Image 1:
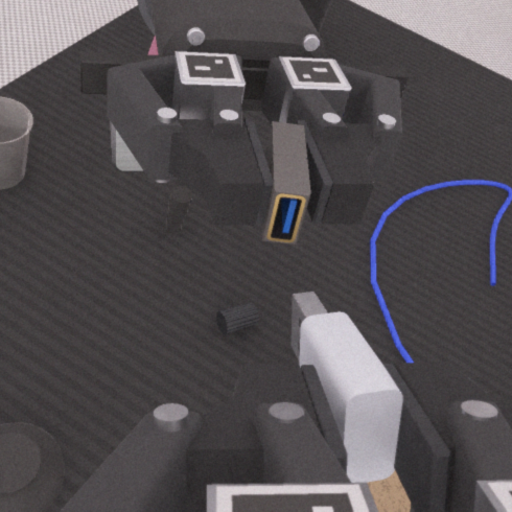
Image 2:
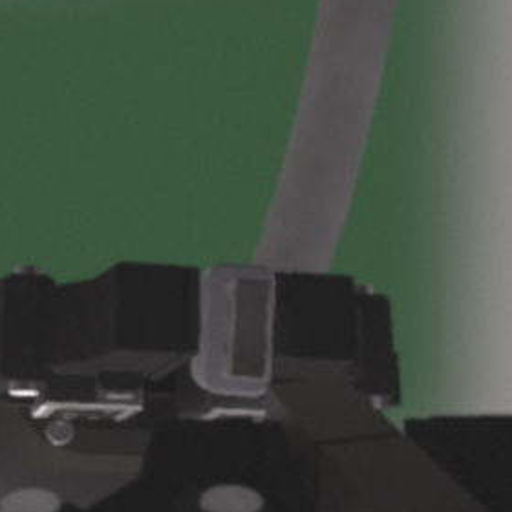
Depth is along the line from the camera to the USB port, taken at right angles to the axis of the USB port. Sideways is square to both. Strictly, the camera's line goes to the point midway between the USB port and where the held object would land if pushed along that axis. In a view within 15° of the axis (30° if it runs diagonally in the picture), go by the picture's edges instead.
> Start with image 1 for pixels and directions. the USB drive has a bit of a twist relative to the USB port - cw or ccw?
ccw
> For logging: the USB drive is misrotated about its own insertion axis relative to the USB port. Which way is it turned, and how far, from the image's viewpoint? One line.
counterclockwise 7 degrees
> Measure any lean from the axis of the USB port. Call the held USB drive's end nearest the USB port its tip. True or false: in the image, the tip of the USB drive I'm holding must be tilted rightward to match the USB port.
True
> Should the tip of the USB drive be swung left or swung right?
It should be swung right.
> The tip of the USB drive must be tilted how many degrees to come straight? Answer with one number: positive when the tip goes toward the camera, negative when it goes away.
+17°
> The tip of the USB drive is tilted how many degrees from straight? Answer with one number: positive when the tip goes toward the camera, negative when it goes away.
-17°
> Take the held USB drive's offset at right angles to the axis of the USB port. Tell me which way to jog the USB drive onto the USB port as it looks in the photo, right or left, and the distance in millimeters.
Left, 2.2 millimeters
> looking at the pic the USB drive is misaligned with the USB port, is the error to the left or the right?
to the right
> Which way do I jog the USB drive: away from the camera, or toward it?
toward
